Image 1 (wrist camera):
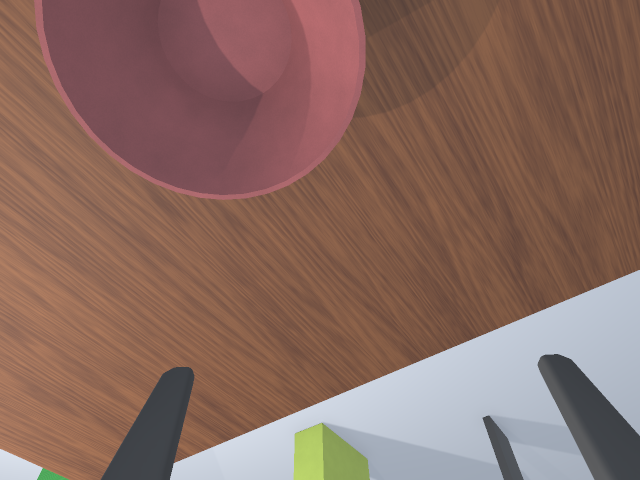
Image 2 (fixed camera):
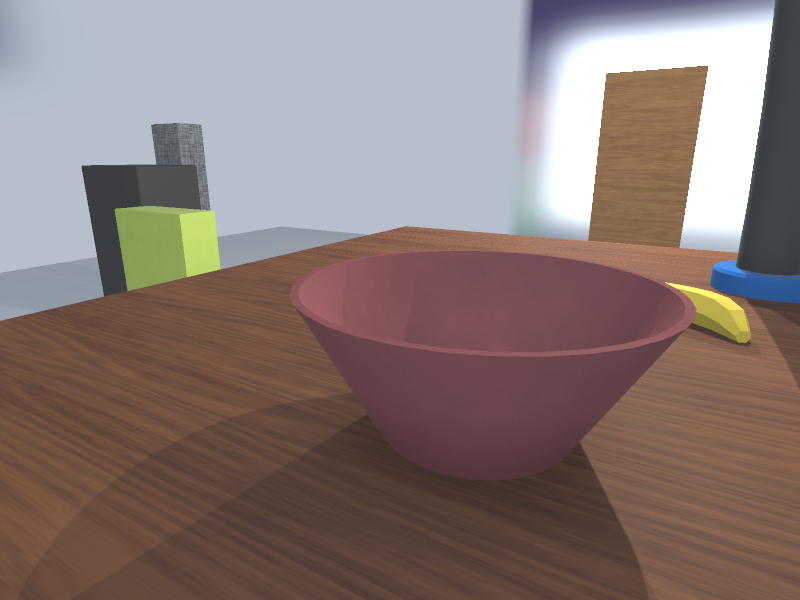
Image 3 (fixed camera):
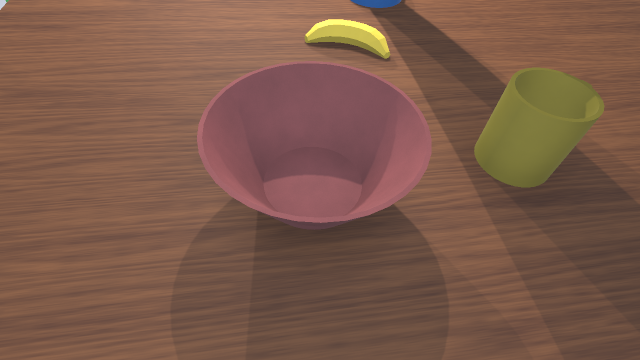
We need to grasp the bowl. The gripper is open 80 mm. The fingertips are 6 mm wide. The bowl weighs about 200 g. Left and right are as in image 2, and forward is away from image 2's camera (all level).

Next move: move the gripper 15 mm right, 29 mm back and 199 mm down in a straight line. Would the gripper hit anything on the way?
No
